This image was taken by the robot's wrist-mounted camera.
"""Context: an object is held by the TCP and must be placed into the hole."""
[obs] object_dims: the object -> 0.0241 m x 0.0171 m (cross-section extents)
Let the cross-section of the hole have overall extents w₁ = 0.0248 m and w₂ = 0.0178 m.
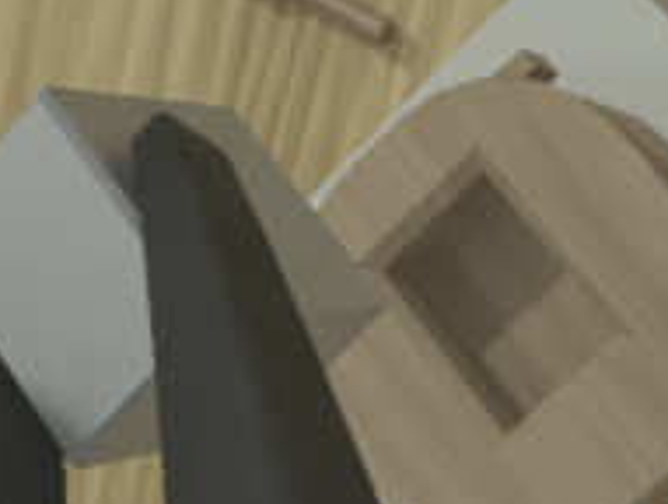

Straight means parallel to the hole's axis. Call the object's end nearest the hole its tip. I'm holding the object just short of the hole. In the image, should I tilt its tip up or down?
Down

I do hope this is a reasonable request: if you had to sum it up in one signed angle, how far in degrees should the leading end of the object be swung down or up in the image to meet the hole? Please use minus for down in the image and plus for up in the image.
-3°

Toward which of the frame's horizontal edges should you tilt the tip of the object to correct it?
Toward the bottom edge

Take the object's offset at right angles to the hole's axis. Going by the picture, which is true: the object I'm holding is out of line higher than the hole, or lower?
higher

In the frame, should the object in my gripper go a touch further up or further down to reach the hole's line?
down

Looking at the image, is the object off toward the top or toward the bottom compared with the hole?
It's off toward the top of the image.

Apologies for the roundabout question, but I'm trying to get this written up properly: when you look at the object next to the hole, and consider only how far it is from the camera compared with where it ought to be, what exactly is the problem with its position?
It's too far from the camera
